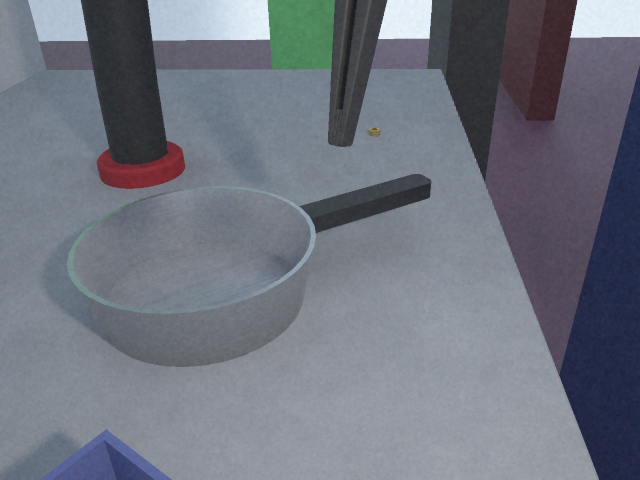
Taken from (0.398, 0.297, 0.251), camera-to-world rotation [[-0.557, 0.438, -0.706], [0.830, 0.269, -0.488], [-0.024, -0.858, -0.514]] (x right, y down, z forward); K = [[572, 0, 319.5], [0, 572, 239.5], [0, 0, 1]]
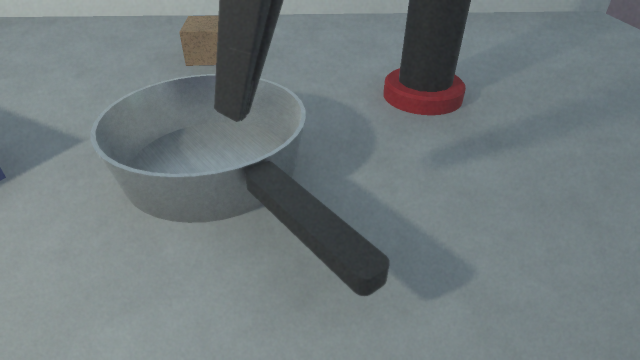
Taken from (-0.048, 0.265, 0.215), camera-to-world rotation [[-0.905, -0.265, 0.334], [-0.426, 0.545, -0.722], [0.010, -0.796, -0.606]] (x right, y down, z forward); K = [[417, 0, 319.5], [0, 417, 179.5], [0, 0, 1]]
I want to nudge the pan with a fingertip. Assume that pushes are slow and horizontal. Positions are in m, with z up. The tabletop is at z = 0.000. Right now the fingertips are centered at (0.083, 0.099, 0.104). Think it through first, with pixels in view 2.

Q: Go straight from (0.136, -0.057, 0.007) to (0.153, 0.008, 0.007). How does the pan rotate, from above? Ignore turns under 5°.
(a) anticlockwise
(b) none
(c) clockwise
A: Center of mass: (213, 153)
Path: (289, 121) to (238, 149)
Looking along the push, its line passes 0.001 m right of the center of mass.
That leaves almost no lever to turn it.
Answer: b
